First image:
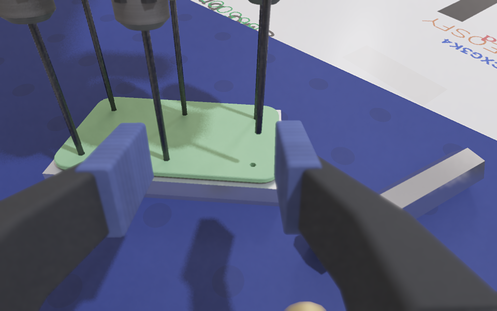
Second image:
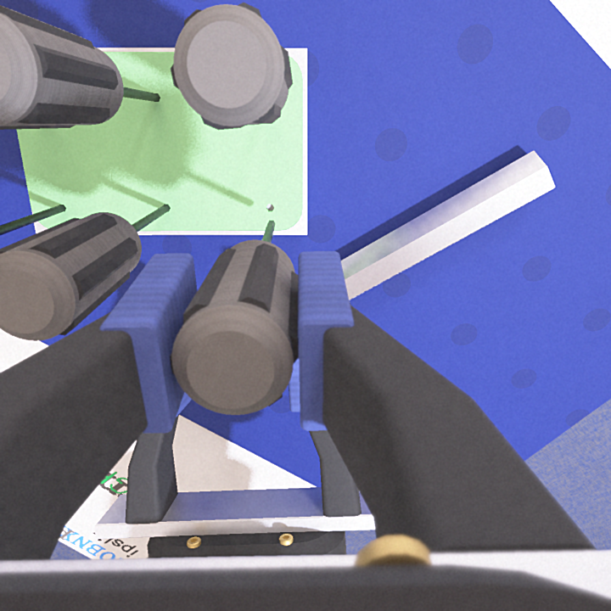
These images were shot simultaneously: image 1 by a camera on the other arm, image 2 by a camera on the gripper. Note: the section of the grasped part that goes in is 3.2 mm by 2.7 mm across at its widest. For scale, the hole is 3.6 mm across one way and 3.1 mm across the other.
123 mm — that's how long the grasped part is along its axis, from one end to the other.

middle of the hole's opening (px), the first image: (252, 164)
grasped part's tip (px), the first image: (258, 133)
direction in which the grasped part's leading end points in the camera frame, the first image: [-0.03, 0.77, 0.63]
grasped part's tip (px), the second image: (271, 223)
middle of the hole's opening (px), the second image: (270, 207)
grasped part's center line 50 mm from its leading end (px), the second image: (262, 255)
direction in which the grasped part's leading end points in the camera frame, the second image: [-0.01, -0.34, 0.94]
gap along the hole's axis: 21.6 mm
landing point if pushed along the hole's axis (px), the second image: (274, 213)
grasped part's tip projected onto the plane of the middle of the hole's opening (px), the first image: (255, 168)

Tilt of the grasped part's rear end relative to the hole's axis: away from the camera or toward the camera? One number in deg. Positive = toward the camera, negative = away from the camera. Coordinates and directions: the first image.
0

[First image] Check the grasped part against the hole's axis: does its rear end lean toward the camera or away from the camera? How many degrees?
0 degrees

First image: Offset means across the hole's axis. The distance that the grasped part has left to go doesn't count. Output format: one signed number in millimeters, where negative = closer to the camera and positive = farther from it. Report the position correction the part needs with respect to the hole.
2.6

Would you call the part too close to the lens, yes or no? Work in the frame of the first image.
Yes

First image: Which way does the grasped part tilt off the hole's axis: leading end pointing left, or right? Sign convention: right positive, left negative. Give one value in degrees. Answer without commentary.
0

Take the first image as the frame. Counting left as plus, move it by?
1.6 mm

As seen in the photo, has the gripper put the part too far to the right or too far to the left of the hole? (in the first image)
It has put it too far to the right.

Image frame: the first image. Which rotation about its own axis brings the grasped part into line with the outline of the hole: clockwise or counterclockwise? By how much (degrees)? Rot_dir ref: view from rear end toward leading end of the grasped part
Can't tell exactly from this view: somewhere between 20 degrees clockwise and 12 degrees counterclockwise. I'd look again from closer, or from another side.
